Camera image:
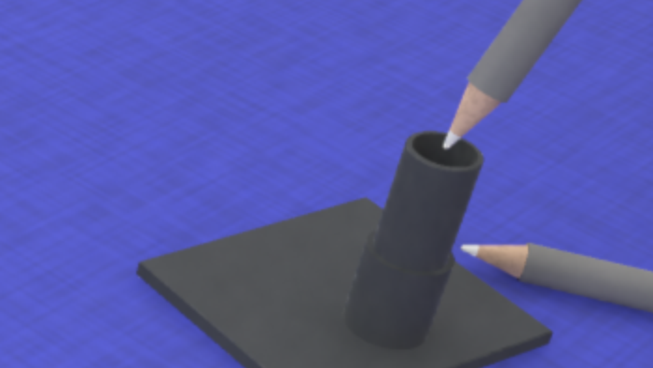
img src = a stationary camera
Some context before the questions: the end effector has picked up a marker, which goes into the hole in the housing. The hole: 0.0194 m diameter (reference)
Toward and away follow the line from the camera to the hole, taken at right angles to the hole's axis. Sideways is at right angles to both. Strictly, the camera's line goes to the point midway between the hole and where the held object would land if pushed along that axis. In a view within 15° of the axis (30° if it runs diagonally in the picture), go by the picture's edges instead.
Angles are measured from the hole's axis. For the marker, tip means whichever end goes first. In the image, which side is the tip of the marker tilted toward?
Left

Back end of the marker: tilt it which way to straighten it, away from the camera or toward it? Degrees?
Toward the camera, 13°

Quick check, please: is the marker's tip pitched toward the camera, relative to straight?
Yes

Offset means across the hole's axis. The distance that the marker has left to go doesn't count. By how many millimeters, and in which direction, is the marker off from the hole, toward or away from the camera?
4.7 mm toward the camera

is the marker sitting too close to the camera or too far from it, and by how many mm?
too close to the camera, 4.7 mm
